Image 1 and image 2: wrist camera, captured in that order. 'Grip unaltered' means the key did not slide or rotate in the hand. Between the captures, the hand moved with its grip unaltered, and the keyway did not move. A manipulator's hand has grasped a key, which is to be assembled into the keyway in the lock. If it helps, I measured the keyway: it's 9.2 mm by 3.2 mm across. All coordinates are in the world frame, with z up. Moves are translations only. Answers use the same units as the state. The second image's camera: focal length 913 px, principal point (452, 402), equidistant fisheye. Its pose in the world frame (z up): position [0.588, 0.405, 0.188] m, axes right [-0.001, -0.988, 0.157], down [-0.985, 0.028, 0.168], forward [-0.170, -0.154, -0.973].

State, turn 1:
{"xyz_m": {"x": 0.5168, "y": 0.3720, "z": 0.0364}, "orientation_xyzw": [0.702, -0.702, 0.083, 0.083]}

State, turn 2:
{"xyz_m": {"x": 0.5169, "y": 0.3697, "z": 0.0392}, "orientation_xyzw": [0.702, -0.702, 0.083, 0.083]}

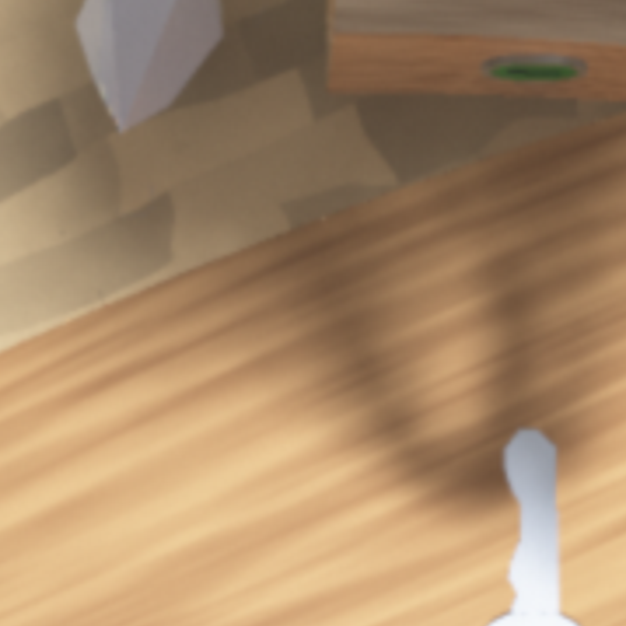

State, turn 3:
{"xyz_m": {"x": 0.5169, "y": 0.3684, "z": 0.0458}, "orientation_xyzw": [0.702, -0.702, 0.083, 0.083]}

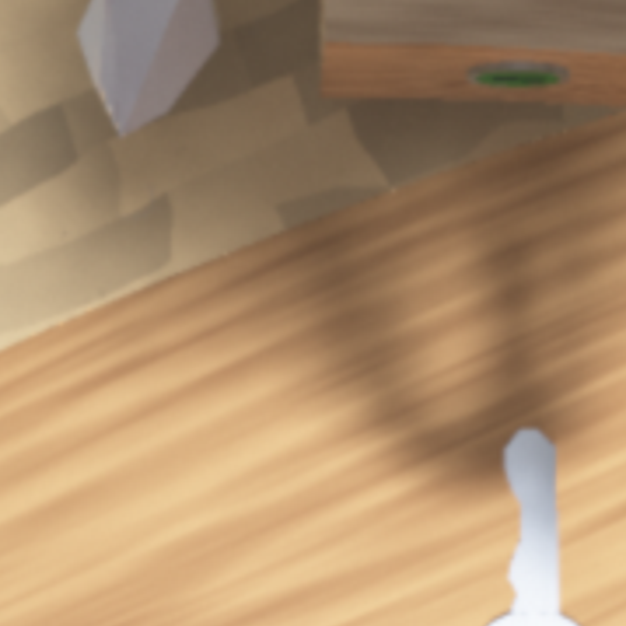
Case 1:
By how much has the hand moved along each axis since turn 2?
{"x": 0.0000, "y": -0.0013, "z": 0.0066}
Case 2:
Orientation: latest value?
[0.702, -0.702, 0.083, 0.083]
